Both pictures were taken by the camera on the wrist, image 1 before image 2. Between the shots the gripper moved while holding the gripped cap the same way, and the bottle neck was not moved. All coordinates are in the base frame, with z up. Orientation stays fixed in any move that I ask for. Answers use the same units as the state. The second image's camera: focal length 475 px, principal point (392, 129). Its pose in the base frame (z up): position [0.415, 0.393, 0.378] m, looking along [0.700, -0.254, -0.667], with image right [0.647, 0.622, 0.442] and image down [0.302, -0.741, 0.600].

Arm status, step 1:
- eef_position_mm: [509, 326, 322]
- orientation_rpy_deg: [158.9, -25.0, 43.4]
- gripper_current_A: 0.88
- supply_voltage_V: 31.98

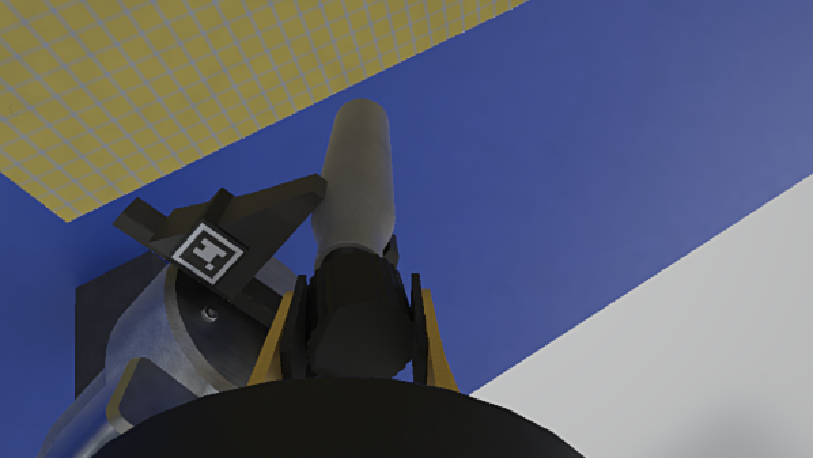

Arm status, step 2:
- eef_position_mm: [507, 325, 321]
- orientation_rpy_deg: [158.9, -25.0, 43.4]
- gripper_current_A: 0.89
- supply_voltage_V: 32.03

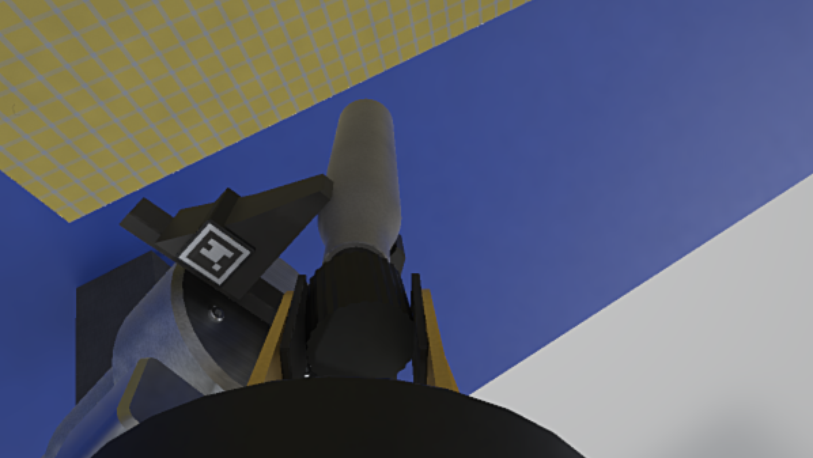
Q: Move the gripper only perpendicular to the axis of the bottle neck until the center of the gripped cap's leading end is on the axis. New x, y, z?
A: [507, 325, 321]
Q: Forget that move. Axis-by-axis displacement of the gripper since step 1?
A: [-2, -1, -1]
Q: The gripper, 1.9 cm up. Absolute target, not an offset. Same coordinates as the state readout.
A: [507, 325, 340]
